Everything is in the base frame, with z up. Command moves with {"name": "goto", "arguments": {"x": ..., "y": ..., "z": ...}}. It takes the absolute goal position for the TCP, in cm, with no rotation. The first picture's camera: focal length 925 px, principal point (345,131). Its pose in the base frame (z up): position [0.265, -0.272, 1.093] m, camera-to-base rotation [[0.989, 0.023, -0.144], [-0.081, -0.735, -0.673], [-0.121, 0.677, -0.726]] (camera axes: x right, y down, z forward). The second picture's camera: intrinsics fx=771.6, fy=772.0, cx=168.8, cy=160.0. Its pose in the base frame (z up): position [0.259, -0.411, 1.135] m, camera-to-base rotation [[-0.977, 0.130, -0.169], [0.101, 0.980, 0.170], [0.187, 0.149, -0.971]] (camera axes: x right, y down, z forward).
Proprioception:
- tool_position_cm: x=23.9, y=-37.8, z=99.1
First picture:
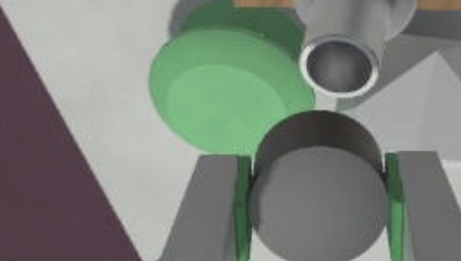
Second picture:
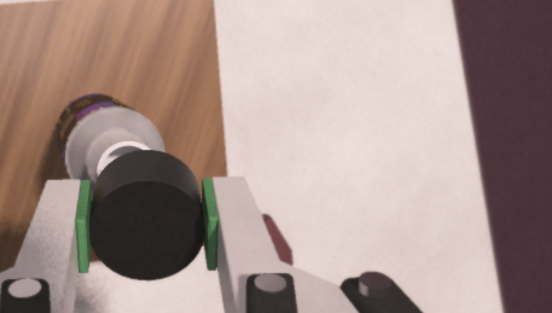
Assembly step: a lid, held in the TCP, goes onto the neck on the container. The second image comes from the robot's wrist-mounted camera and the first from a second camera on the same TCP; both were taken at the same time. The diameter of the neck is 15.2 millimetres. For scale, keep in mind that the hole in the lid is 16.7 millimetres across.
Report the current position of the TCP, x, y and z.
x=23.9, y=-37.8, z=99.1
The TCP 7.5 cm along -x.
{"name": "goto", "arguments": {"x": 16.4, "y": -37.8, "z": 99.1}}
